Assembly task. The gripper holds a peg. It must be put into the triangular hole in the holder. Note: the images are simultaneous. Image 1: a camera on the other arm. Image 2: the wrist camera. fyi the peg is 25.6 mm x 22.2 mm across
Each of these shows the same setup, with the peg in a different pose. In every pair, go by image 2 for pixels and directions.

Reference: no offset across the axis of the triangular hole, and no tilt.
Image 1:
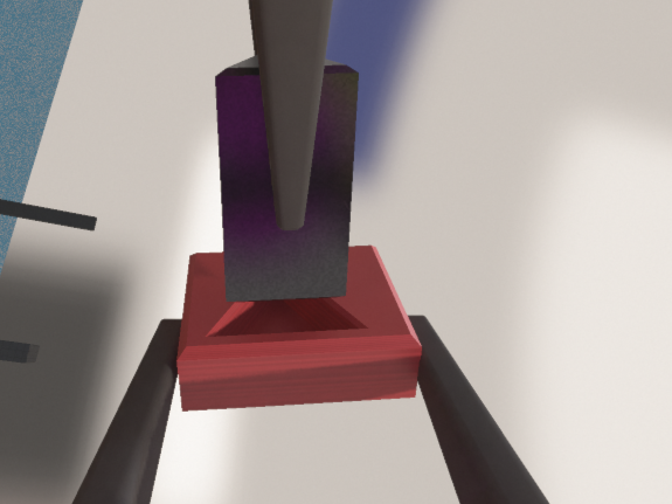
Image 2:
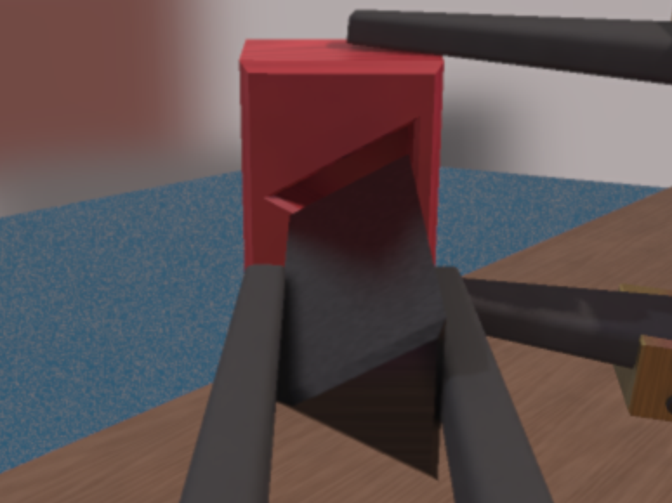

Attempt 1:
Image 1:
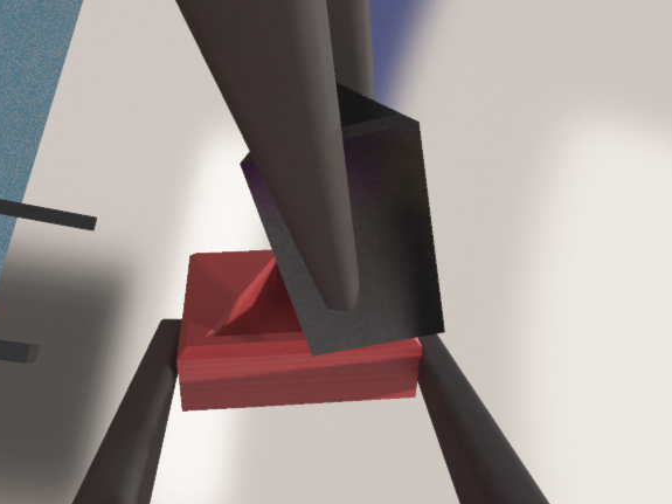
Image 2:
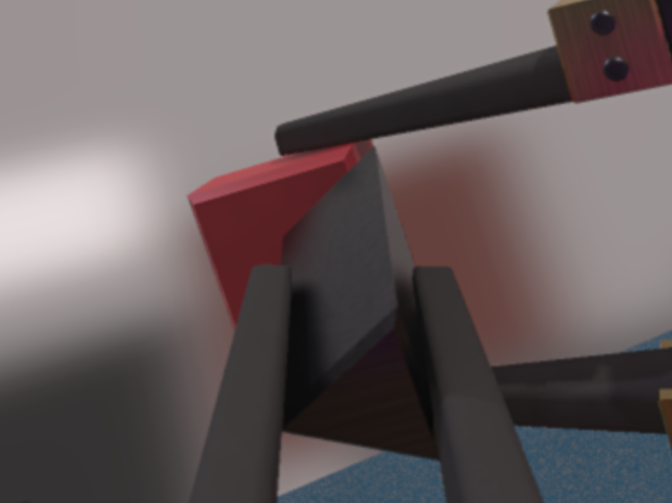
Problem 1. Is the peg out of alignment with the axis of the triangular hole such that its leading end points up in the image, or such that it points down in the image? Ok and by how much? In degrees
up, 10°

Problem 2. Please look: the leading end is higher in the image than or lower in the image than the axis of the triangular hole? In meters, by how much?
higher, 0.021 m

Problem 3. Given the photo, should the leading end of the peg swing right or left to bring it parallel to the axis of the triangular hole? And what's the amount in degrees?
right, 17°

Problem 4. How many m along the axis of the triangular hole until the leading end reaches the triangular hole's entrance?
0.006 m

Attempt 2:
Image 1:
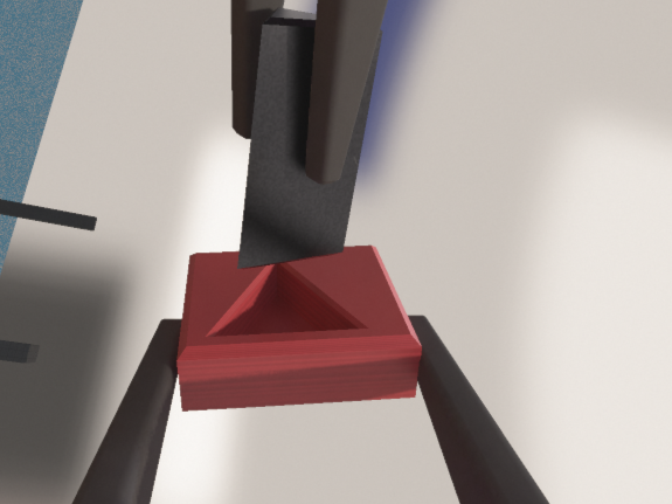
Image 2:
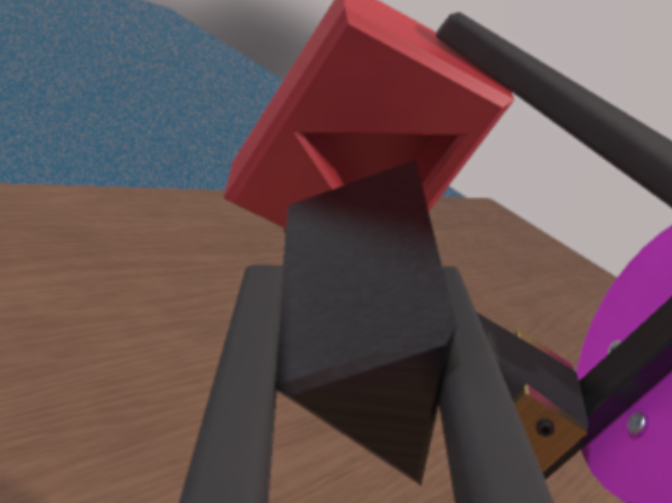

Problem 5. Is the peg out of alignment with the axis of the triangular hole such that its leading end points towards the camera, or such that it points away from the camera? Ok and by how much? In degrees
away, 7°

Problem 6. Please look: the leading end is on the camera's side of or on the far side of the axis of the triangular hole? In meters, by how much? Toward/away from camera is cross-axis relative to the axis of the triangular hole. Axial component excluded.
camera's side, 0.001 m

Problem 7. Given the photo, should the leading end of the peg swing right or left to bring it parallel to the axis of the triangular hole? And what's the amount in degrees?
right, 2°

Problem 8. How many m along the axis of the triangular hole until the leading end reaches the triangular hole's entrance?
0.013 m

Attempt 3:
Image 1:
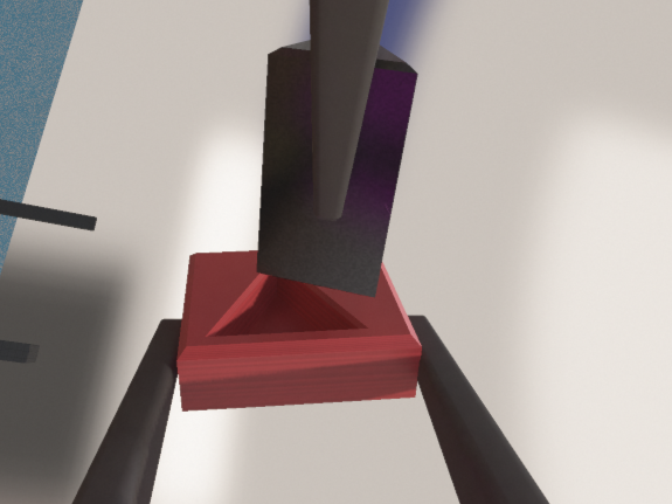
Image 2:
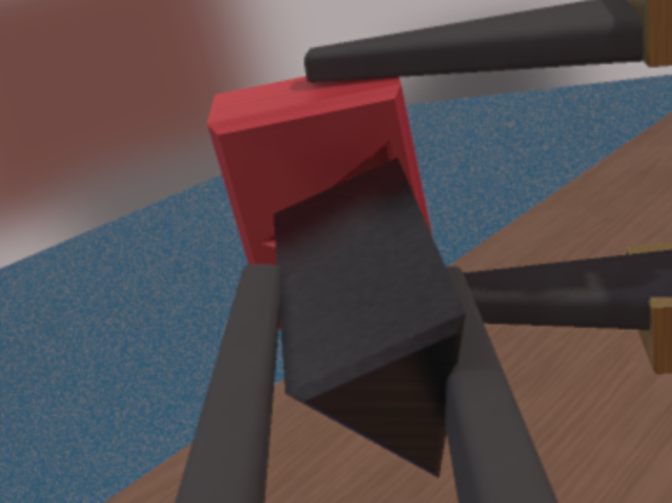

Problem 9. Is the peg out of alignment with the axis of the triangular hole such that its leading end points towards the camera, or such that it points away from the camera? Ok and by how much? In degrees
away, 4°

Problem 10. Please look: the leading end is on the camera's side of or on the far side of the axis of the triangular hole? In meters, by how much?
camera's side, 0.008 m

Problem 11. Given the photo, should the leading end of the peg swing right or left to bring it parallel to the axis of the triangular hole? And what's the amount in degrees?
right, 5°

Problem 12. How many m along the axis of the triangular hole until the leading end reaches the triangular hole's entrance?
0.009 m

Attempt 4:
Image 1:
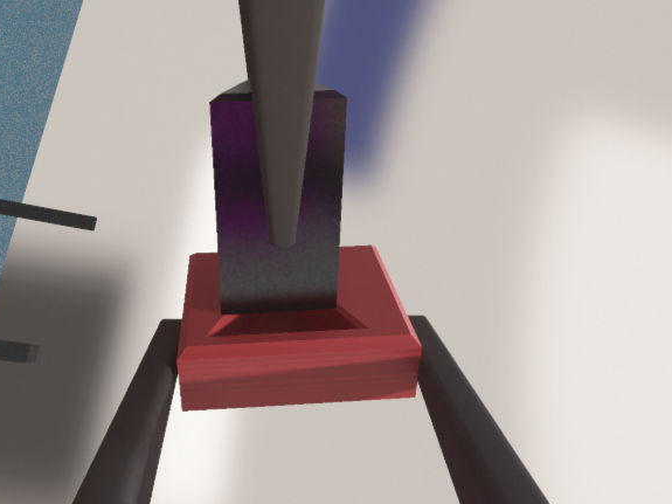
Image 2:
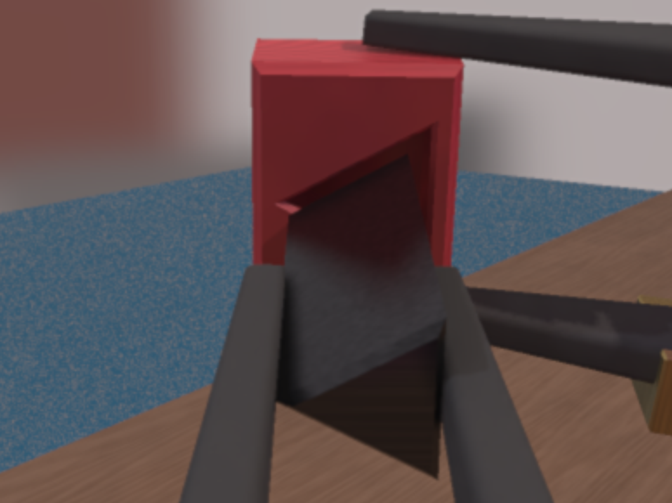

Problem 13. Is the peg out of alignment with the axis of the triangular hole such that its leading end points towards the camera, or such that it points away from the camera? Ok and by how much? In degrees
0°

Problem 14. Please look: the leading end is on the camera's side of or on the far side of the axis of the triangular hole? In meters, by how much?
far side, 0.001 m

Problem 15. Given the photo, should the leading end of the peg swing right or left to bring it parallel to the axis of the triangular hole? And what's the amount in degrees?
0°

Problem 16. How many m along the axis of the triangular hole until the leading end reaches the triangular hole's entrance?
0.000 m
